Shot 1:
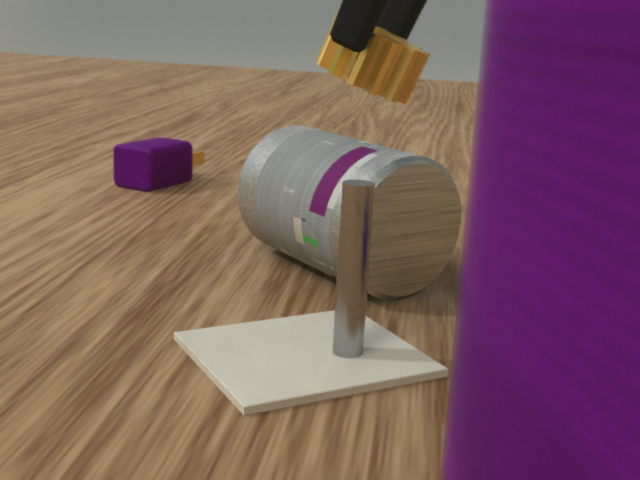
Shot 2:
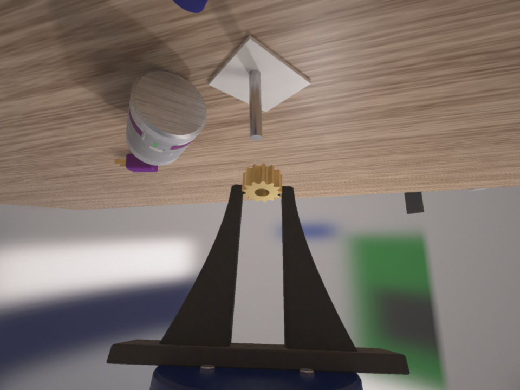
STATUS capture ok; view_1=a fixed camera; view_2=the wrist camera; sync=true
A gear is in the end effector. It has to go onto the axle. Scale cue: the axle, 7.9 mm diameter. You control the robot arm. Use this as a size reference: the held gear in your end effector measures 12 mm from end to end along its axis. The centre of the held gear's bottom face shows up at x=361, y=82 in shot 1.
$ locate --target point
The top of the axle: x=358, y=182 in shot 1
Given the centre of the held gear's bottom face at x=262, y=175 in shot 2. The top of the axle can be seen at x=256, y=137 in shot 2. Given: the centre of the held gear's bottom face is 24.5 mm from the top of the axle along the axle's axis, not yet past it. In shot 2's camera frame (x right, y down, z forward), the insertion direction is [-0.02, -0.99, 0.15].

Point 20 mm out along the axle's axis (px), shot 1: x=364, y=100
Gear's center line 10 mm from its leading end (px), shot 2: x=262, y=189
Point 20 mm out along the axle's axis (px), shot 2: x=256, y=168
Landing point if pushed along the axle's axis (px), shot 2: x=261, y=137
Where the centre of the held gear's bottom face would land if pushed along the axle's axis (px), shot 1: x=355, y=185

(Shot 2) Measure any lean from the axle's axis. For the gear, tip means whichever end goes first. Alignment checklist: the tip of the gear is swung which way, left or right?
right

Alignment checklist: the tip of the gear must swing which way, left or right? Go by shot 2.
left

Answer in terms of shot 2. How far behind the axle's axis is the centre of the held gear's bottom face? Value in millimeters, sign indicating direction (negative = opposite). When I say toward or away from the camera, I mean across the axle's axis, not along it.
0

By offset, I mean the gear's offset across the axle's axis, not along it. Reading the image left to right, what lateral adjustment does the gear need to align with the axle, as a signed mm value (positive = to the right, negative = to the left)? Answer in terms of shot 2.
-3 mm

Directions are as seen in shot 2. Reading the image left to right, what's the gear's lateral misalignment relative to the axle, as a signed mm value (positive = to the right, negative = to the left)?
+3 mm

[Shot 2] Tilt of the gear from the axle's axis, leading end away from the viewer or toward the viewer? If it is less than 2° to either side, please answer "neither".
Away

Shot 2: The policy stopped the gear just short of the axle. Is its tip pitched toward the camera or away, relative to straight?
Its tip is pitched away from the camera.

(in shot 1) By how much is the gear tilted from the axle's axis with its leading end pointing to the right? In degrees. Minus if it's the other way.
-21

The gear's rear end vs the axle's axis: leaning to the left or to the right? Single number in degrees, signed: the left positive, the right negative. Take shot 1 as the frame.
-21
